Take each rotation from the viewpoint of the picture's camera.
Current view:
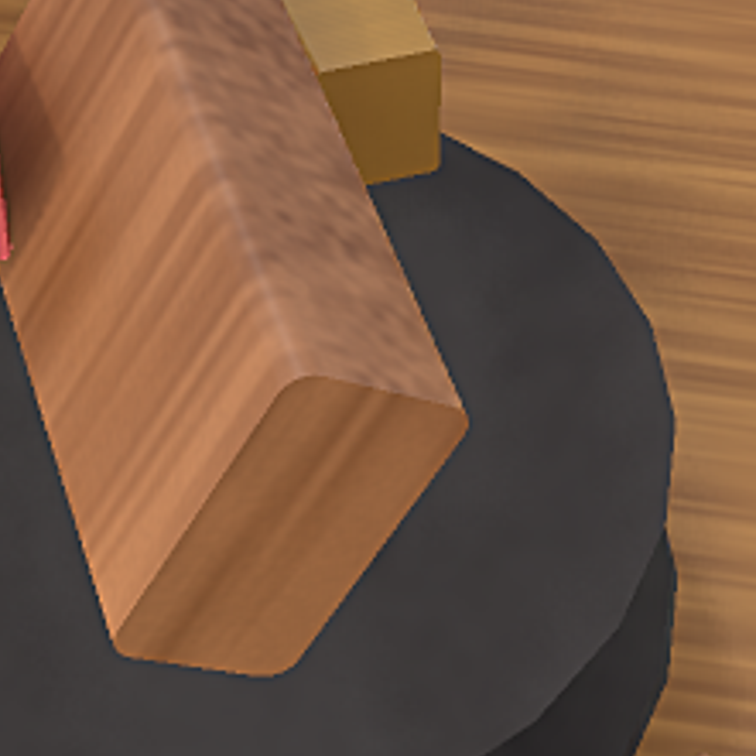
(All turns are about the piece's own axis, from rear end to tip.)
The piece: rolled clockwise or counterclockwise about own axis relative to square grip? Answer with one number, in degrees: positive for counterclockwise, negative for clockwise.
-31

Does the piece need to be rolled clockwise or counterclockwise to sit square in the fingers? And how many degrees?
counterclockwise, 31°
